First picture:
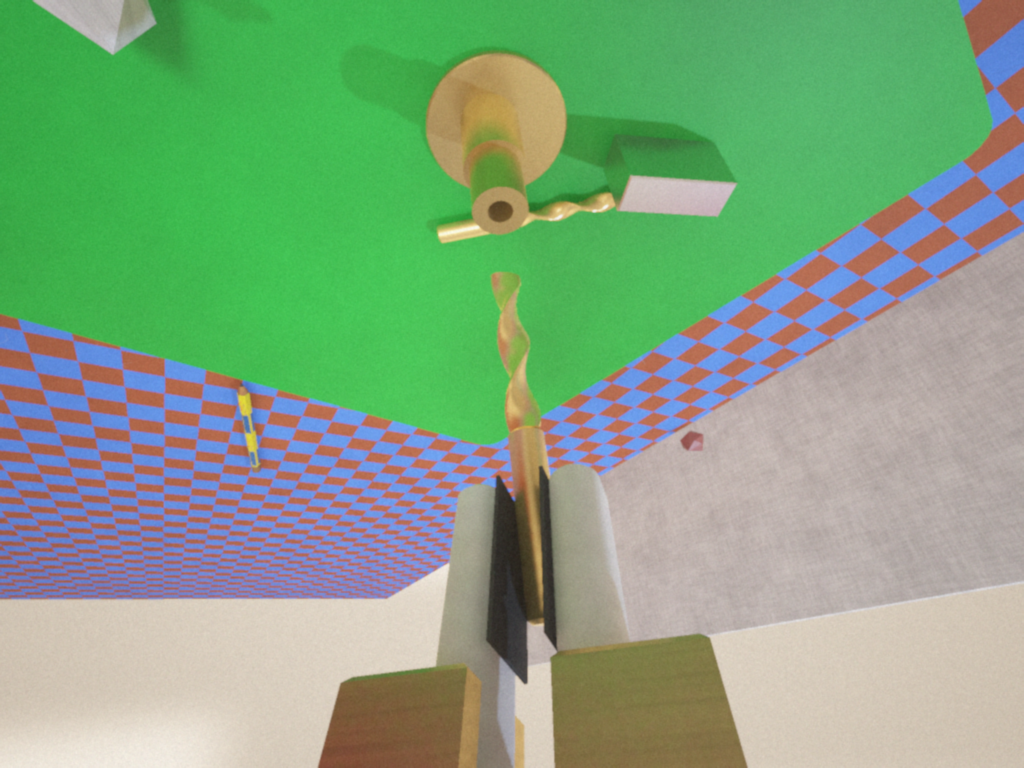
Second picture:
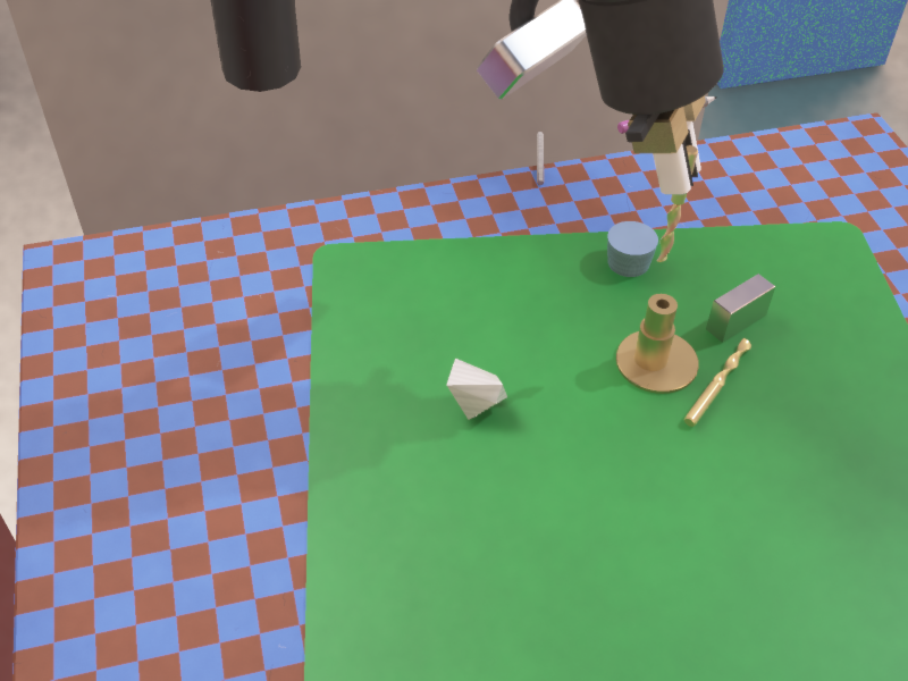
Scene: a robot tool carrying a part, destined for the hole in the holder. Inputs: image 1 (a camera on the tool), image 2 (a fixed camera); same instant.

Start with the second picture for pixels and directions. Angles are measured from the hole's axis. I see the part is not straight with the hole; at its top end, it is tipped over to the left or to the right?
It is tipped to the right.
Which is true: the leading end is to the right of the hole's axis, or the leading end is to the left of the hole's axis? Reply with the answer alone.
left
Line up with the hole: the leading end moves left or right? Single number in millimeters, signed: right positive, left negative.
+6.0
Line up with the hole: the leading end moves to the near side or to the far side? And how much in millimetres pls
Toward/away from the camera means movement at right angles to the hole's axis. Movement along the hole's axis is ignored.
1.8 mm to the near side
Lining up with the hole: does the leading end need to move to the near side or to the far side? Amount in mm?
1.8 mm to the near side
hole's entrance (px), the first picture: (500,211)
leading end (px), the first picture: (505,276)
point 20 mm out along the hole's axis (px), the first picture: (505,255)
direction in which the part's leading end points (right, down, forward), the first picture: [-0.10, -0.85, 0.52]
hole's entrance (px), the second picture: (662,303)
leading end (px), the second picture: (662,259)
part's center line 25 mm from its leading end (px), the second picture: (670,228)
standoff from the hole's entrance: 34.6 mm
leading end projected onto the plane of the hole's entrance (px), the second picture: (653,300)
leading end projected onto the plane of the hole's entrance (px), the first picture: (495,195)
